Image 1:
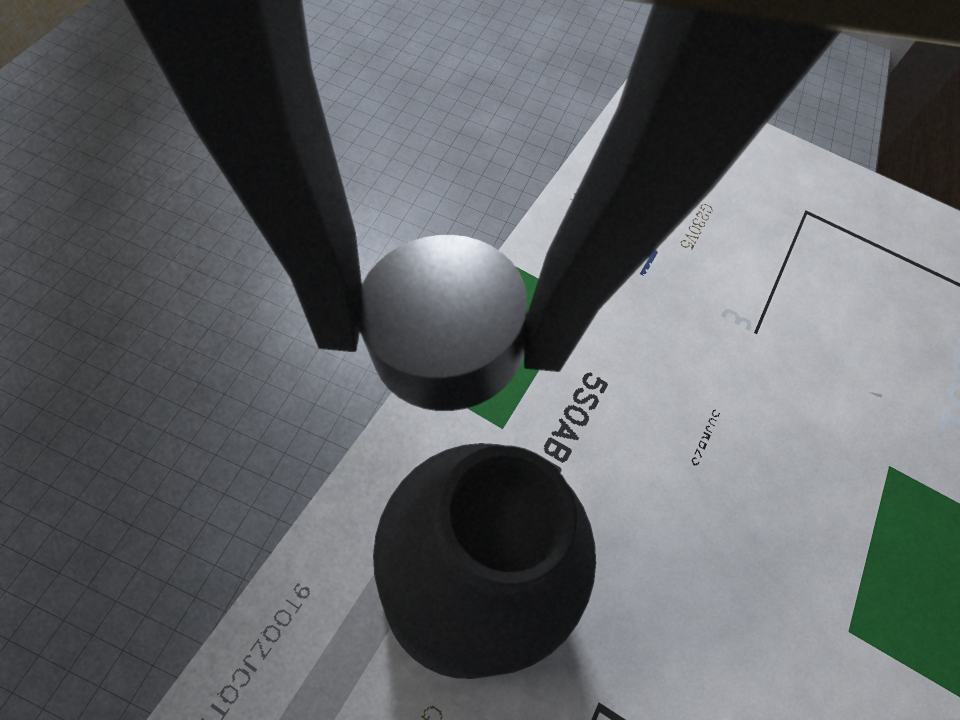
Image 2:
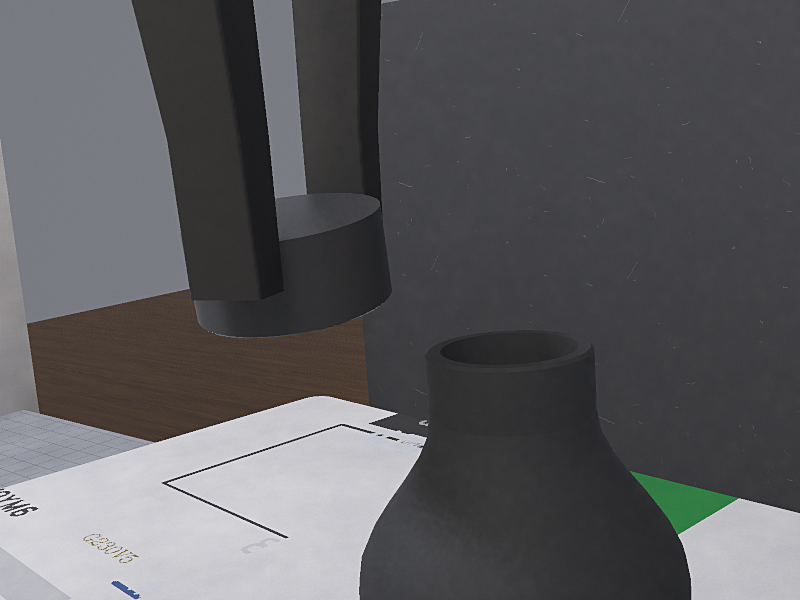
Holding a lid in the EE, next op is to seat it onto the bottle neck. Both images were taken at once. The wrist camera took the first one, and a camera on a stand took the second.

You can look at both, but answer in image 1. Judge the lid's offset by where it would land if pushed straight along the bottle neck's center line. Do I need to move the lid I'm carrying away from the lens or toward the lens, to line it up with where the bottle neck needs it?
I need to move it toward the lens.

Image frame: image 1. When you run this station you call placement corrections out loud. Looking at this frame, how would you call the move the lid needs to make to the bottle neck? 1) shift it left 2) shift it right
2

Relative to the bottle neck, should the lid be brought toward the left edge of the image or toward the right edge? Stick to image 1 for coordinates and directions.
It should be brought toward the right edge.

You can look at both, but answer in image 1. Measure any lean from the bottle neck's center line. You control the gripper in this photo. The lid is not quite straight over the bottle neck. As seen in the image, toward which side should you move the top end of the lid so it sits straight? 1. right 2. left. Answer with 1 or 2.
1

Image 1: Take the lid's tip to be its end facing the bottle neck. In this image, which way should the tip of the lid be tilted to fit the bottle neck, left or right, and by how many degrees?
Left, 8 degrees

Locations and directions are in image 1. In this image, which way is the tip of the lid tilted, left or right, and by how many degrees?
Right, 8 degrees
